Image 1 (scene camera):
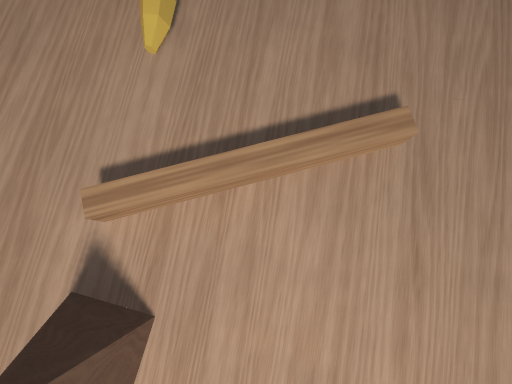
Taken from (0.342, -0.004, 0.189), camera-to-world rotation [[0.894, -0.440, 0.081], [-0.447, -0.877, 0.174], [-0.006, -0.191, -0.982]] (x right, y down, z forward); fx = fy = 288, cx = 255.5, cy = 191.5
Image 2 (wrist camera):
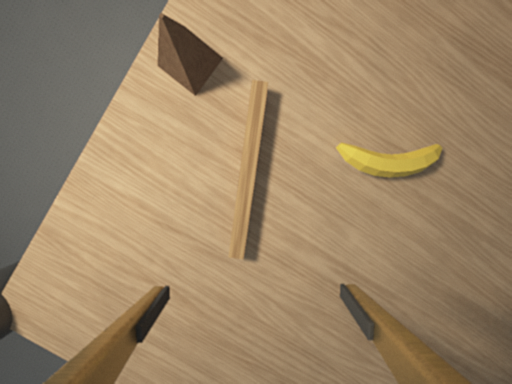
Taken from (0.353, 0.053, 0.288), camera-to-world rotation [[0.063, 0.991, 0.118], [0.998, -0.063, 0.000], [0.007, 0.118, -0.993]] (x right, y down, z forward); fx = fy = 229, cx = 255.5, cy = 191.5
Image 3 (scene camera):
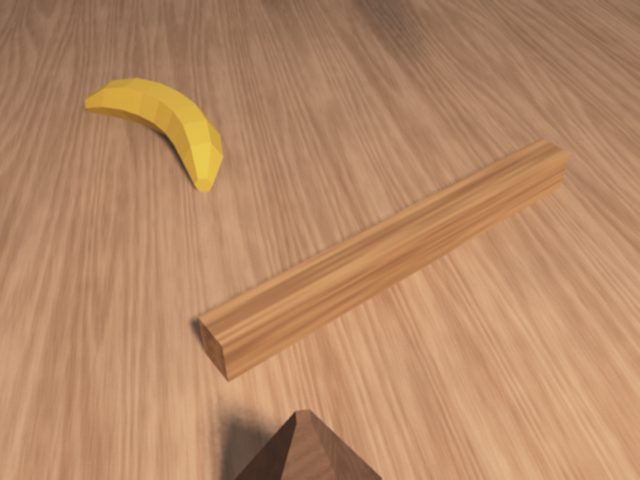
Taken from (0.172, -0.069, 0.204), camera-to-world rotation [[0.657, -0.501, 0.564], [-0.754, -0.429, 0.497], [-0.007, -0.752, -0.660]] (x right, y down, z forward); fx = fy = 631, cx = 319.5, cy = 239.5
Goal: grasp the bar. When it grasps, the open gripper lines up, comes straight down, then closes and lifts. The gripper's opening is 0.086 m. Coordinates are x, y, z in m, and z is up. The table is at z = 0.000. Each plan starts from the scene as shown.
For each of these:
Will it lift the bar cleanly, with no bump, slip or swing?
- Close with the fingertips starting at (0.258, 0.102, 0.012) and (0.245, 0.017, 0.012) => No.
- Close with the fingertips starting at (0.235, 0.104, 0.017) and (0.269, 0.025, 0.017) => No.
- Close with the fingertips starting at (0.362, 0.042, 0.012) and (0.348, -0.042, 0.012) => No.
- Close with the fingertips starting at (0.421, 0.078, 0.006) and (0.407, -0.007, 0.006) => Yes.
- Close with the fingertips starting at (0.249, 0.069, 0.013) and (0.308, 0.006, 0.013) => No.
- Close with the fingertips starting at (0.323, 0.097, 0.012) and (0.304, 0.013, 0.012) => Yes.
